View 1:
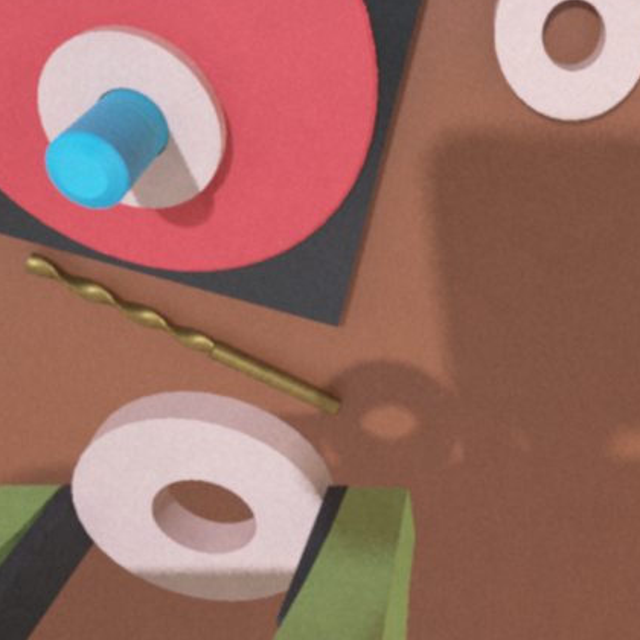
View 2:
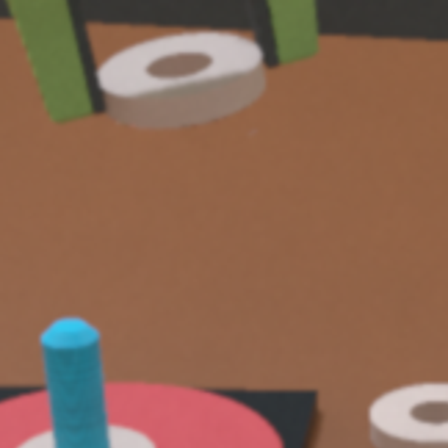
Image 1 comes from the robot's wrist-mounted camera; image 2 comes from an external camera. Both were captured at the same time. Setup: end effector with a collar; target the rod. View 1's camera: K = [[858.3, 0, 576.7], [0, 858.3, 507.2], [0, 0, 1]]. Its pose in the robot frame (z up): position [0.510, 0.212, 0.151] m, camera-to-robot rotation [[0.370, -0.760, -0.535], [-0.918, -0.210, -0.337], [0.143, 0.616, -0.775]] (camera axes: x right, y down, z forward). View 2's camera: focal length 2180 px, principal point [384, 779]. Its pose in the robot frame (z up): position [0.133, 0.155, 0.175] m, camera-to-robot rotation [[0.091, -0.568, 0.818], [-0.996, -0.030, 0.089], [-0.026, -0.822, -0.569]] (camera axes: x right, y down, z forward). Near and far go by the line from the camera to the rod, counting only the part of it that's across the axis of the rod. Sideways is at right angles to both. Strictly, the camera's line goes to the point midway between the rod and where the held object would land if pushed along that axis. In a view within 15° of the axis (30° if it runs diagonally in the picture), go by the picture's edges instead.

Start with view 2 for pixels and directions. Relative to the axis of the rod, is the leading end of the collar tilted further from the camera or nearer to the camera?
Further
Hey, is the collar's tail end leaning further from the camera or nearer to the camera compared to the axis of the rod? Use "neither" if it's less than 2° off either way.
Nearer
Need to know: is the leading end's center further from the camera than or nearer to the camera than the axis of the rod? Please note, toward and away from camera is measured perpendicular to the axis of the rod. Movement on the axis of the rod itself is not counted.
Nearer
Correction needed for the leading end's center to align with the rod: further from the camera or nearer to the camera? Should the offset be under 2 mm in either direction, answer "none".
Further
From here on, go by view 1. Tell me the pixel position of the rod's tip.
[82, 176]
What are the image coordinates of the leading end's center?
[217, 488]
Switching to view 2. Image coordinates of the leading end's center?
[184, 95]
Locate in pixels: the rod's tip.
[68, 325]
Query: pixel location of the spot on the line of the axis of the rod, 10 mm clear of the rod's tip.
[61, 267]
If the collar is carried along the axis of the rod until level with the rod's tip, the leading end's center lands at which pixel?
[204, 356]
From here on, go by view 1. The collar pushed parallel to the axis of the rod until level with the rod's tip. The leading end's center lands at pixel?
[270, 313]
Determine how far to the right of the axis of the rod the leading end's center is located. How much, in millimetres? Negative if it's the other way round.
26.6
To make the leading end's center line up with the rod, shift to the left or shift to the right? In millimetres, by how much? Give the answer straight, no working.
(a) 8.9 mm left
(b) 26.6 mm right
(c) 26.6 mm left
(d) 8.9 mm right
c
